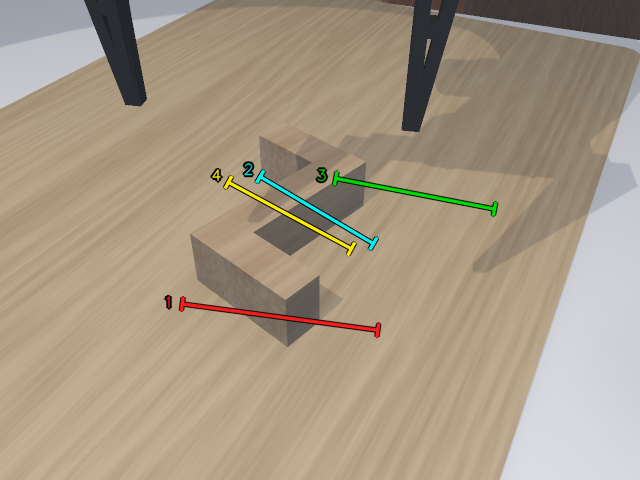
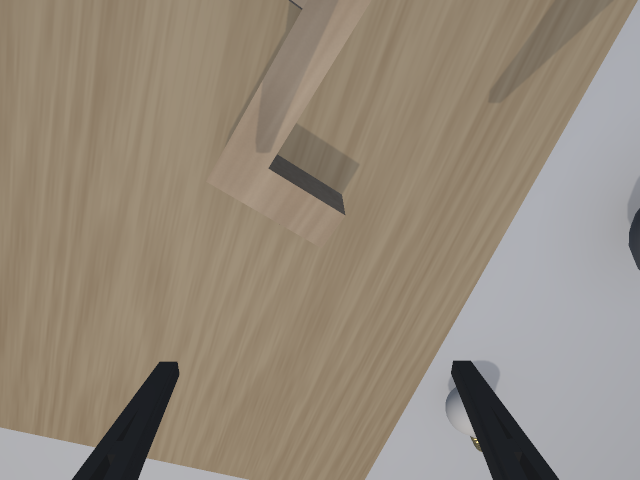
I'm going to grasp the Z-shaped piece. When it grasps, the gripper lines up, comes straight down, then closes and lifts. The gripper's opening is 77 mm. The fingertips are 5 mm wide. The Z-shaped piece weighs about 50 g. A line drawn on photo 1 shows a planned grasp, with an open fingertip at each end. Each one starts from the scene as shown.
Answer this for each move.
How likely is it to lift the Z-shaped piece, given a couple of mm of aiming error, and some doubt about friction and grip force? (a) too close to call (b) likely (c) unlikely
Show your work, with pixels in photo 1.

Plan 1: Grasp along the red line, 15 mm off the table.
Open fingertips: [182, 303] and [377, 330]
Way in: clear.
The fingers overlap it by 12 mm from their tips.
They meet a corner or a slope.
That's too steep for friction to hold.
Answer: c

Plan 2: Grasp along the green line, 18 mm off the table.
Open fingertips: [335, 178] and [494, 209]
Way in: a finger hits the Z-shaped piece at [336, 162].
Answer: c
